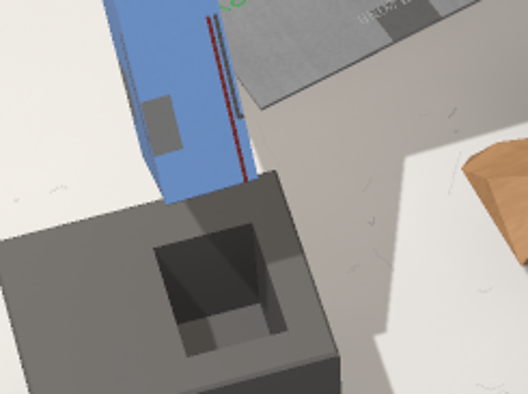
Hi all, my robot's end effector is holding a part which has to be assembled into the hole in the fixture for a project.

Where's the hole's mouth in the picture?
(219, 289)
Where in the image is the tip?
(199, 168)
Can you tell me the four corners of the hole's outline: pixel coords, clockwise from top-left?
(152, 248), (252, 222), (288, 330), (186, 357)
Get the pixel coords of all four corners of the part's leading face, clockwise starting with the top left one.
(142, 157), (230, 131), (258, 179), (166, 206)
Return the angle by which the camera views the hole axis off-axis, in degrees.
33
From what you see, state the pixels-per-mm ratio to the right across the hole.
6.8
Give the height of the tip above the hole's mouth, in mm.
22.6
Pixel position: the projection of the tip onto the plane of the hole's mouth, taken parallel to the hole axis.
(210, 257)
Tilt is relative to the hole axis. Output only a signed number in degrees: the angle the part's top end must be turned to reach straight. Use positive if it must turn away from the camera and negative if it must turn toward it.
-29
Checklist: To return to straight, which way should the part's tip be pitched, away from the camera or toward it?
The tip should be pitched 29° away from the camera.
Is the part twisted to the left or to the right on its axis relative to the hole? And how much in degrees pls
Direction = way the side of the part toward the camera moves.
2° right
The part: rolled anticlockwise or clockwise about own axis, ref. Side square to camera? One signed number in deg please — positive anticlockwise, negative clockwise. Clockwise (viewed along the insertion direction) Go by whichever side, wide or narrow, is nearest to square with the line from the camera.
6
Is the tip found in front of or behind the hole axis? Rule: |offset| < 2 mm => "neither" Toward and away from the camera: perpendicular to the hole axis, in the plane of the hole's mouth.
Behind
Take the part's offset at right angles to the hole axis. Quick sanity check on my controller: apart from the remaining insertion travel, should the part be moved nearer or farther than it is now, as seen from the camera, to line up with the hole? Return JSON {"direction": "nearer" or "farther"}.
{"direction": "nearer"}
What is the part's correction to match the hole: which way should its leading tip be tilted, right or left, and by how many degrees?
Left, 6 degrees
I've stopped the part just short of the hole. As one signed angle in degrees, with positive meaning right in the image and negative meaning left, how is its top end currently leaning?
-6°
